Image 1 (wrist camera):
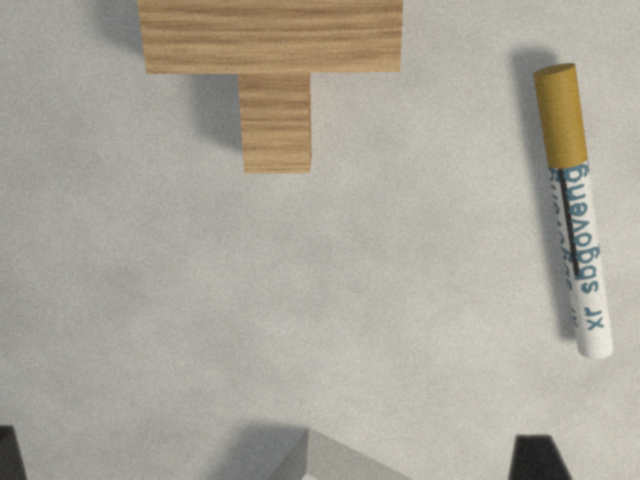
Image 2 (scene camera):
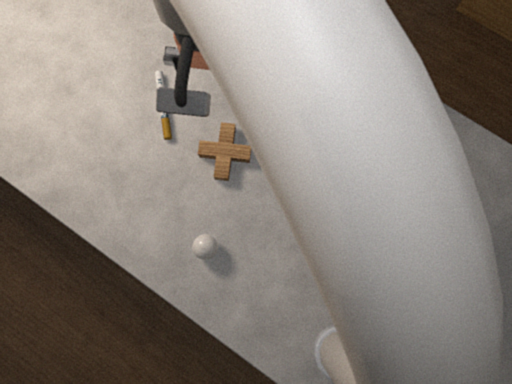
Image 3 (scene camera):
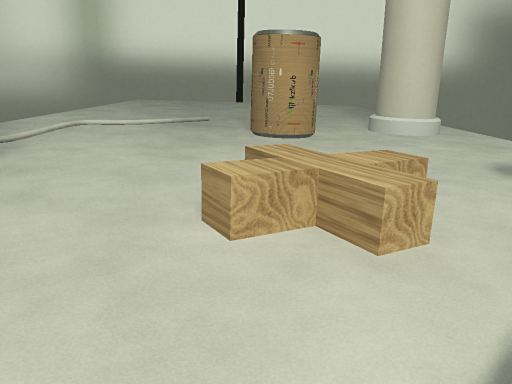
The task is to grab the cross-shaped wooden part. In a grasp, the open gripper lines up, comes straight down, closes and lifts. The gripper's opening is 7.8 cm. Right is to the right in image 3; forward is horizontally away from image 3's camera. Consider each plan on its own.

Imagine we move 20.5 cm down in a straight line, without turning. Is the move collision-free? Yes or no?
No

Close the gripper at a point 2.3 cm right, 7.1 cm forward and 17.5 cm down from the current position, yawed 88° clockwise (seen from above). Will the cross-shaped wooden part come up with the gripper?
Yes

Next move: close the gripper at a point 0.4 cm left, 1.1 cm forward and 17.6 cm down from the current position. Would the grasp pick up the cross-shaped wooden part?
Yes.

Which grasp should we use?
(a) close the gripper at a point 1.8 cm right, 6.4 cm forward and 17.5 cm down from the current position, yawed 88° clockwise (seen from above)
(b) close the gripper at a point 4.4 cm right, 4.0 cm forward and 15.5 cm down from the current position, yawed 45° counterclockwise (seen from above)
(a)

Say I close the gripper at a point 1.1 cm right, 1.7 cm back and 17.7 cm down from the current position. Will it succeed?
No.

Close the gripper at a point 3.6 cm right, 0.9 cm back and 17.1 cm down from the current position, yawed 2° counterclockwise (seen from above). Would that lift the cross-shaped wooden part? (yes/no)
no

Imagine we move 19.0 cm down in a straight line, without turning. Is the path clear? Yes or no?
No

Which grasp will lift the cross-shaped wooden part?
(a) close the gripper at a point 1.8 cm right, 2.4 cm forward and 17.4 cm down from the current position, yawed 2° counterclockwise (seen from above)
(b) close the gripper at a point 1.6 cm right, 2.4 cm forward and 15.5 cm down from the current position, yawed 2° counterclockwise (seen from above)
(a)

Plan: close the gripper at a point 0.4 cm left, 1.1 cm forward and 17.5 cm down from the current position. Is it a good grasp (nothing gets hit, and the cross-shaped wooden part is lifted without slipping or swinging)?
Yes

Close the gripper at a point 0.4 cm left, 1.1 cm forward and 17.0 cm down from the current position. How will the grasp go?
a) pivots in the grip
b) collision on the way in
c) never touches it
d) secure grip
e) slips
d
